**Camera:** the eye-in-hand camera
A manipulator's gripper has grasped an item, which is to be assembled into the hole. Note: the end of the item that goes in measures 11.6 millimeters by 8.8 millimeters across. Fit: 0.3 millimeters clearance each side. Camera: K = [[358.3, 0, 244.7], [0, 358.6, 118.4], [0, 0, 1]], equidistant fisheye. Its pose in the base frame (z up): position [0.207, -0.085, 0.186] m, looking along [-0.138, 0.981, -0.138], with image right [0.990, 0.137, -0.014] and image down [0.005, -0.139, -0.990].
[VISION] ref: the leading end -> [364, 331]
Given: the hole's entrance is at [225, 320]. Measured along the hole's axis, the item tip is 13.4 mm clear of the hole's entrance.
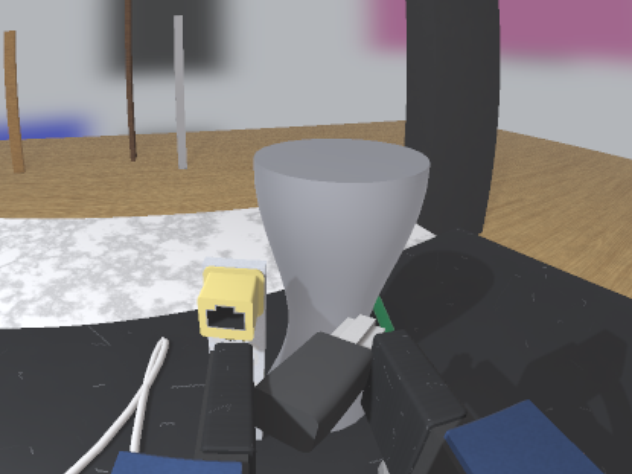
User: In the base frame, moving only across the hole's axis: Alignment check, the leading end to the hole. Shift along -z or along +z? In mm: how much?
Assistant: -z, 8.4 mm
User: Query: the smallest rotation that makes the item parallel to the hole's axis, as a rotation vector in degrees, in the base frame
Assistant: [7, 0, 32]
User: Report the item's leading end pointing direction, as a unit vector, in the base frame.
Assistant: [0.53, 0.84, -0.11]
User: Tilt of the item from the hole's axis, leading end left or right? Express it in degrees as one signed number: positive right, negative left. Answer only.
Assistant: 32.1
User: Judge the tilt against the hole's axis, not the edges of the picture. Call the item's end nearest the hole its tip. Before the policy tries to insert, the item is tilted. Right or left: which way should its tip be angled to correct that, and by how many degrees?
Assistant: Left, 32.1 degrees
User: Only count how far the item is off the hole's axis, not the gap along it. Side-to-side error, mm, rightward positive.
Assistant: 42.6 mm
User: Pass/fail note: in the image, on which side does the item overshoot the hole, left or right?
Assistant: Right
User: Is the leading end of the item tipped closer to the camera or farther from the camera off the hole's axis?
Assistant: farther
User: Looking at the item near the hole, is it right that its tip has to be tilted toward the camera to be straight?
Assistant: Yes
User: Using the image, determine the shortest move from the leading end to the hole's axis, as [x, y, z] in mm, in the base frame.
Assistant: [-42.5, 0.0, -8.4]
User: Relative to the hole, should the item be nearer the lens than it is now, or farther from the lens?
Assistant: Farther
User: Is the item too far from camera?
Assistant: No
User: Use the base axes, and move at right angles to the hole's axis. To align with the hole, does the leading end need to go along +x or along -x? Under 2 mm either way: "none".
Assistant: -x
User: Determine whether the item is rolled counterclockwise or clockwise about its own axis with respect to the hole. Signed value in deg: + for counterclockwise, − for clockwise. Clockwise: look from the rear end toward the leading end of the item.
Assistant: -0.9
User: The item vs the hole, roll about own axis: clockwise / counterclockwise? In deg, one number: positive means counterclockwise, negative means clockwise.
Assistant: -0.9
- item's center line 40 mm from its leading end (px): [284, 417]
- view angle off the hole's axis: 41.6 degrees
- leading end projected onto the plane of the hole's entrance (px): [358, 304]
